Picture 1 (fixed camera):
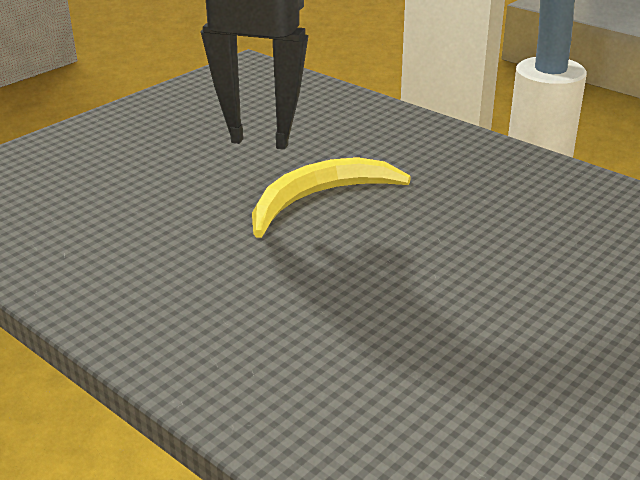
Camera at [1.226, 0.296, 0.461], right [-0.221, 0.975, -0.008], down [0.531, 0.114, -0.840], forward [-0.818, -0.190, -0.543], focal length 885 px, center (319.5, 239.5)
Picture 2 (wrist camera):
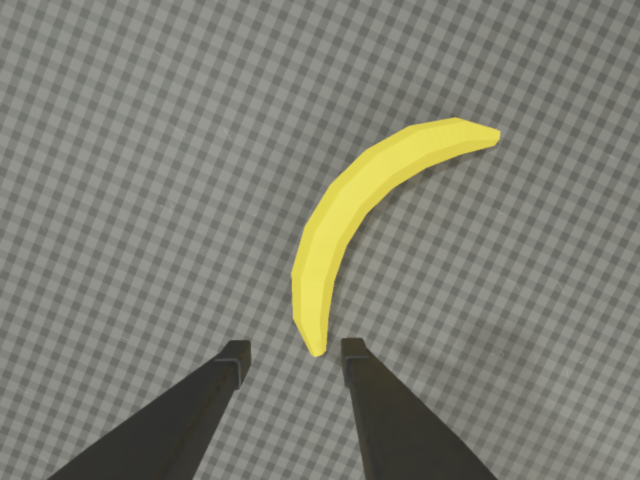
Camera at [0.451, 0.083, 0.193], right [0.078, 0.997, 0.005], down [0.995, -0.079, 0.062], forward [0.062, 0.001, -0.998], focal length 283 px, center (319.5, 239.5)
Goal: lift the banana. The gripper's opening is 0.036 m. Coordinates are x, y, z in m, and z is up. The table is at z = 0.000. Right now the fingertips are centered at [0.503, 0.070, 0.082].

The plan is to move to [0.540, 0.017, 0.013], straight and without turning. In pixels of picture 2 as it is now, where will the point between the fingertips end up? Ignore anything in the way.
[228, 365]

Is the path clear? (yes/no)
yes

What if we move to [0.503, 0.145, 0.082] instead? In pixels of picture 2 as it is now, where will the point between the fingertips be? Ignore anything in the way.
[480, 337]

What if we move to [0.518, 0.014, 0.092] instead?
[147, 417]

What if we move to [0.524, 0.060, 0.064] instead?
[282, 381]

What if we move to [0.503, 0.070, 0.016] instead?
[304, 304]

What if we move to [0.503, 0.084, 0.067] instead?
[329, 335]

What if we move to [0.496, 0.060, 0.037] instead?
[283, 306]

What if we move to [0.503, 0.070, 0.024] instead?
[303, 308]

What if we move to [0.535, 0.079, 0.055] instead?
[322, 388]
